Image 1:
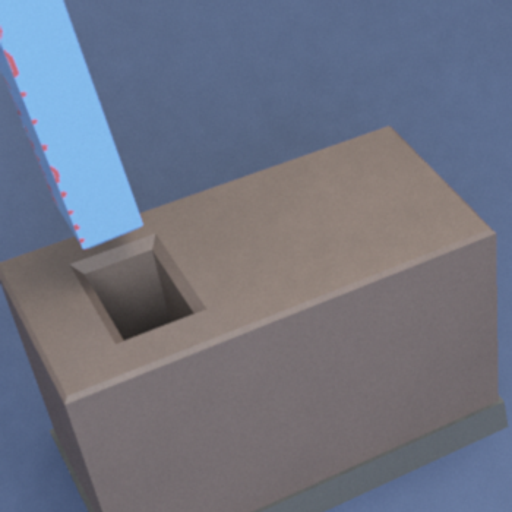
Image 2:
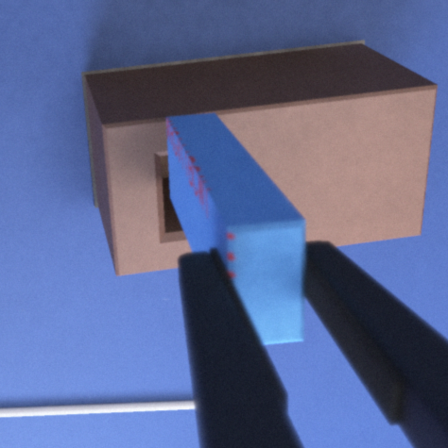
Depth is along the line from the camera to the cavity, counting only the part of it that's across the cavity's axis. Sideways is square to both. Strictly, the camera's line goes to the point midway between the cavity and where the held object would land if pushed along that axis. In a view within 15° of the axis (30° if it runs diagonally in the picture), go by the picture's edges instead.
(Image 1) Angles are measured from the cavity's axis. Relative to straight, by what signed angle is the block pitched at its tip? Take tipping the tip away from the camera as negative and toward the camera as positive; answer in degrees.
+5°
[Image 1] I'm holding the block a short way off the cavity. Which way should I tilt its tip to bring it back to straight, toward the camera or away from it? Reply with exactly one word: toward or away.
away
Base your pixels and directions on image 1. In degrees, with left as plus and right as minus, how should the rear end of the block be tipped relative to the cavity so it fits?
-4°
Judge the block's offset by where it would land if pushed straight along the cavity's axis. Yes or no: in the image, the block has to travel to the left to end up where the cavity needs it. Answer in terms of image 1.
No
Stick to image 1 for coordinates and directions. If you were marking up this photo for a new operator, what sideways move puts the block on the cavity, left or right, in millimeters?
Right, 3 mm
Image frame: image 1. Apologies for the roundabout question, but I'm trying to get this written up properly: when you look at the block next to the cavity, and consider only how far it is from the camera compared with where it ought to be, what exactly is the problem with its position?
It's too far from the camera
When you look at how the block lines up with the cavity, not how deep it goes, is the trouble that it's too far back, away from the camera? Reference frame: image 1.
Yes
